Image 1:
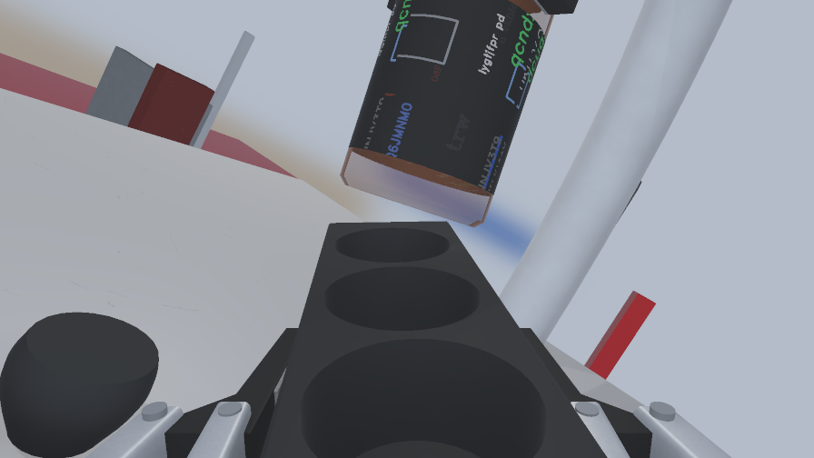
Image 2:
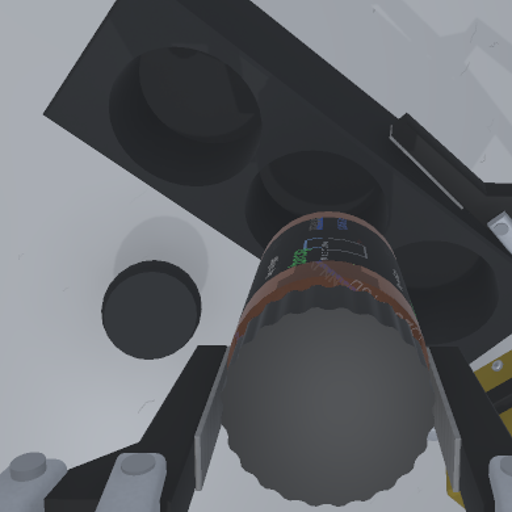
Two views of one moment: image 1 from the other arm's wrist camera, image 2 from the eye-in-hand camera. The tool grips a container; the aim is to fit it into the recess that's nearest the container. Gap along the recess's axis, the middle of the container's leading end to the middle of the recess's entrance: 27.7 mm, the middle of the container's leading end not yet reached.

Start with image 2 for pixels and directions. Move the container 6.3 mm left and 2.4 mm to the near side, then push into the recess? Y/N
No. Swing the container's rear end 22° to the far side, pivoting on its leading end. Then make that move, and slide it straight in.
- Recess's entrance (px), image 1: x=402, y=293
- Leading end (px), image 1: x=409, y=206
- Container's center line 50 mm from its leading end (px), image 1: x=470, y=23
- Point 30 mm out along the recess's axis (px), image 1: x=402, y=192
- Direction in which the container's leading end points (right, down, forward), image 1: [-0.31, 0.95, 0.04]
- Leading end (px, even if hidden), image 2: x=328, y=278
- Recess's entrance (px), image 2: x=315, y=213
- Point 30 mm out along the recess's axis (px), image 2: x=306, y=273
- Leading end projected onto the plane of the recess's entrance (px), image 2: x=334, y=222
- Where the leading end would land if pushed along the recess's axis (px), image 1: x=409, y=302
